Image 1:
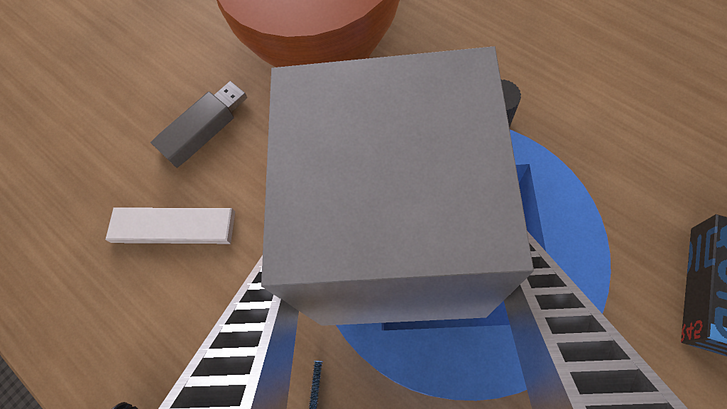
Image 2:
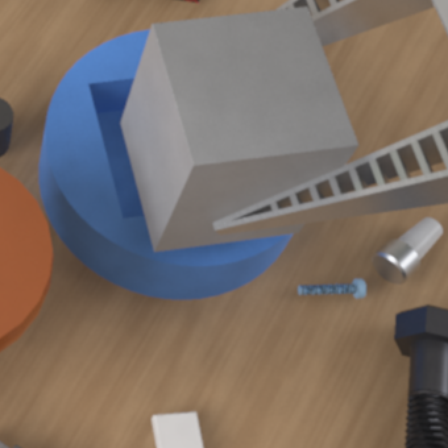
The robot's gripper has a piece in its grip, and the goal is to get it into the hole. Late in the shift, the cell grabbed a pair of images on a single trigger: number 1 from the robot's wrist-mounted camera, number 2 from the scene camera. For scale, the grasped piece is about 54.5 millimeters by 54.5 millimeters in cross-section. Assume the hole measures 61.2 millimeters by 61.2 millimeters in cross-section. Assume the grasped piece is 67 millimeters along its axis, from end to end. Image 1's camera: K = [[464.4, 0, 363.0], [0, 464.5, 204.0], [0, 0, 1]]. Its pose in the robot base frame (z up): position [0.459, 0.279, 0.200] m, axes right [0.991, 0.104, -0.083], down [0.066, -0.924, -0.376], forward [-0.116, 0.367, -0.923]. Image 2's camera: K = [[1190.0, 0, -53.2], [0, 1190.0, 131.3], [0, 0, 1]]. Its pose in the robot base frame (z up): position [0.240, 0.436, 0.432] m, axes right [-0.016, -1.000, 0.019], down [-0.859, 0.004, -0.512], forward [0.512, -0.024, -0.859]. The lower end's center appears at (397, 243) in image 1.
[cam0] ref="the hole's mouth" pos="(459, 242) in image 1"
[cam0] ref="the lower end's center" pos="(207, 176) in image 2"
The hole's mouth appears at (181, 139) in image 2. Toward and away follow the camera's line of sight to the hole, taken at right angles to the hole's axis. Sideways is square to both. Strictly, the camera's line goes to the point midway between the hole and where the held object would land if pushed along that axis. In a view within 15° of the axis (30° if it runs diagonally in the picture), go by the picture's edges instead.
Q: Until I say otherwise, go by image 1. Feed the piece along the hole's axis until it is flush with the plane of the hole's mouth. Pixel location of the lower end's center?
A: (398, 251)

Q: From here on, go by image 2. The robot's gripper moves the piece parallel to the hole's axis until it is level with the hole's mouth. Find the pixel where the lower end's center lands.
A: (201, 190)

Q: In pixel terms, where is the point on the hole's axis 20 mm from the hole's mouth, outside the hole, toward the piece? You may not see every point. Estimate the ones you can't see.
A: (191, 112)

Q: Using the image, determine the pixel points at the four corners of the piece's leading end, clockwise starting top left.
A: (120, 123), (256, 106), (298, 233), (154, 252)

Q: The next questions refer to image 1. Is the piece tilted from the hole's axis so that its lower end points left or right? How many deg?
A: right, 1.0 degrees

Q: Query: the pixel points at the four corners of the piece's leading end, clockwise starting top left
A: (321, 178), (466, 167), (486, 317), (321, 325)

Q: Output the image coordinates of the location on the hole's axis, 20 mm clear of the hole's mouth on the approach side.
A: (466, 224)

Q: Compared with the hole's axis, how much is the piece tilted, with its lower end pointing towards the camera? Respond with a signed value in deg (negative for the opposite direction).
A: -1.0

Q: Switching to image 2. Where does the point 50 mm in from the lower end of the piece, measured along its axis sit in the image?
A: (240, 108)

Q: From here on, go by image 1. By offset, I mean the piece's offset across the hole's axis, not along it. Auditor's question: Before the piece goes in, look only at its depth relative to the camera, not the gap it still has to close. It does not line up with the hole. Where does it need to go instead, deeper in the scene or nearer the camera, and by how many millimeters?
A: Deeper in the scene, 7.4 mm

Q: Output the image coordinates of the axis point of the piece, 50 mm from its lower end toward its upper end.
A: (390, 186)

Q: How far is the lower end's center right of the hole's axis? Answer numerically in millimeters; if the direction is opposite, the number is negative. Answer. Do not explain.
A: -22.0

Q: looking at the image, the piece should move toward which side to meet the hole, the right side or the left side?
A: the right side

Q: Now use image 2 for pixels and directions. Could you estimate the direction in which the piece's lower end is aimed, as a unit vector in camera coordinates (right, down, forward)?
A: [-0.03, 0.50, 0.87]
